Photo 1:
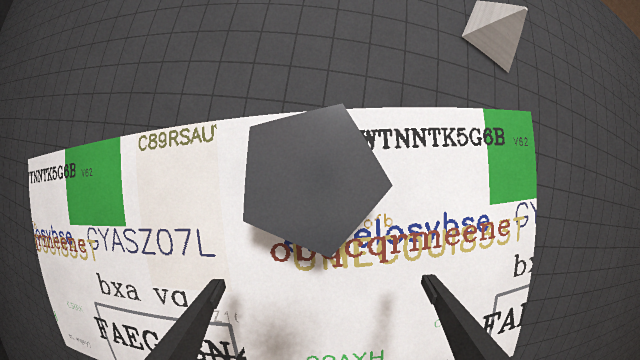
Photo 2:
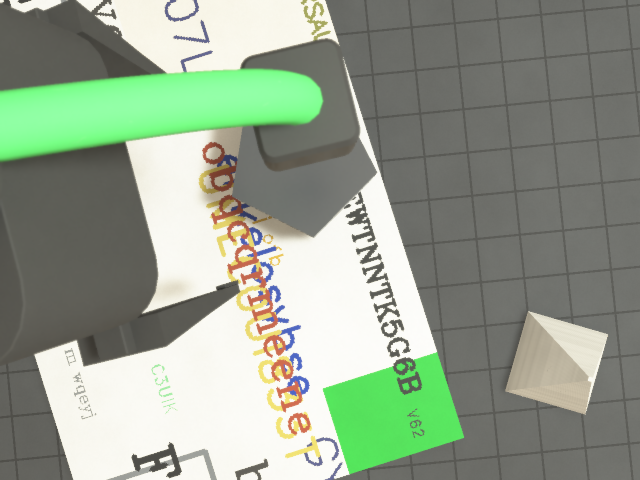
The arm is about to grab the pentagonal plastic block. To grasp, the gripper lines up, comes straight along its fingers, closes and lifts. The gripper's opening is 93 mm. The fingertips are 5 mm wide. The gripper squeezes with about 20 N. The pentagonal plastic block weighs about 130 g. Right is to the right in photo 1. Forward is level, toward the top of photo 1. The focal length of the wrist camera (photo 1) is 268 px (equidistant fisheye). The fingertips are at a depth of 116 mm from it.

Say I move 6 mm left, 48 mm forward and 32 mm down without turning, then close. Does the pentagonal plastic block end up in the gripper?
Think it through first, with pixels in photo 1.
Open fingertips: (231, 179) and (396, 175)
Their height above the table: 19 mm
Way in: clear.
The fingers overlap it by 18 mm from their tips.
Width at the pads: 73 mm
Once gripped, the pads press on it head-on.
Weight: about 130 g
Center of mass: (312, 178)
The pads can hold that.
Answer: Yes.
